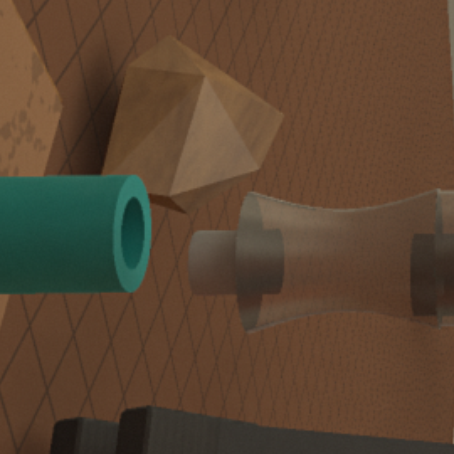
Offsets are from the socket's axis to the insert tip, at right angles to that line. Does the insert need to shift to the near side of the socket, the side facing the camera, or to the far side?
far

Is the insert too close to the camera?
Yes.

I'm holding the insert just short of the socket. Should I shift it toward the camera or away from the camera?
I should shift it away from the camera.

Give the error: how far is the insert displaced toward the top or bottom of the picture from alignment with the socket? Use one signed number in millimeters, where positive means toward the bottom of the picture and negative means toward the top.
+3.3 mm

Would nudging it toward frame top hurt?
No

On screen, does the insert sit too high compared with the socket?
No
